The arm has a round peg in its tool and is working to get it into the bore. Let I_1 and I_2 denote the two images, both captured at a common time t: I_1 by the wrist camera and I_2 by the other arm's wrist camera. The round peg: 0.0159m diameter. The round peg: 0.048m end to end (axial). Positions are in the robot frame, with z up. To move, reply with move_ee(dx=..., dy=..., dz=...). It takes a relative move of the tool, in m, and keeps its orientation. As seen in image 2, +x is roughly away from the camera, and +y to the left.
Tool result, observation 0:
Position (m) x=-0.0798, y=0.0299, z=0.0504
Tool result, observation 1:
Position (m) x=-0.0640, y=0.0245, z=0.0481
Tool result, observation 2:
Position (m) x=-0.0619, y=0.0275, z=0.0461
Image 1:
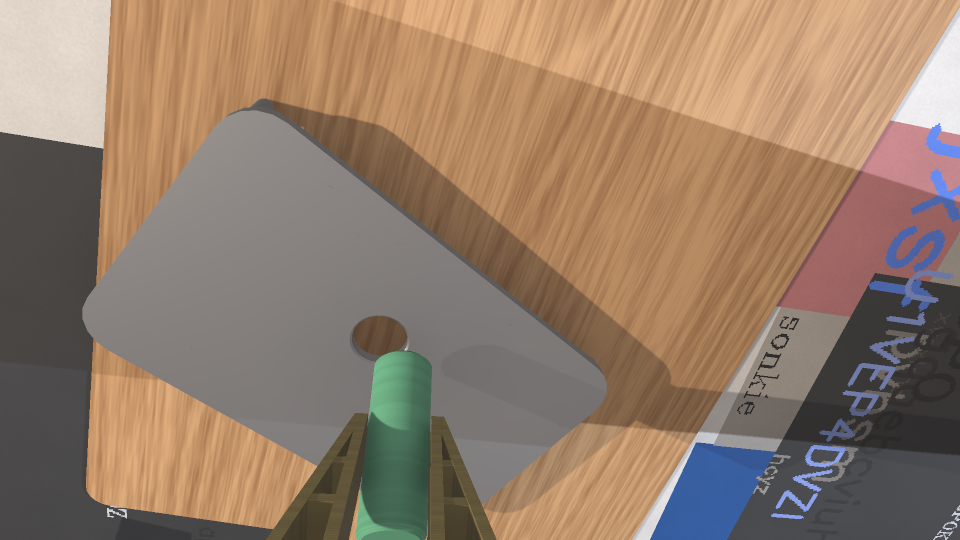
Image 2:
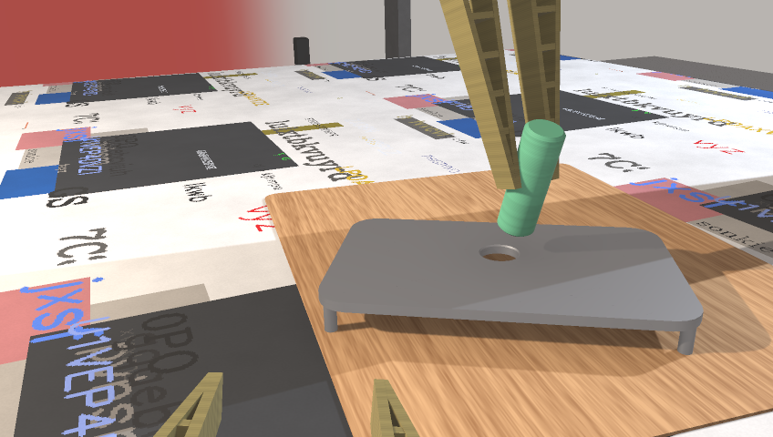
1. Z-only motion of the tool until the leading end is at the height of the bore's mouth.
move_ee(dx=0.0000, dy=0.0000, dz=-0.0105)

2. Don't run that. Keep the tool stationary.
move_ee(dx=0.0000, dy=0.0000, dz=0.0000)

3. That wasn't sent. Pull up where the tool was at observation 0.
x=-0.0798, y=0.0299, z=0.0504
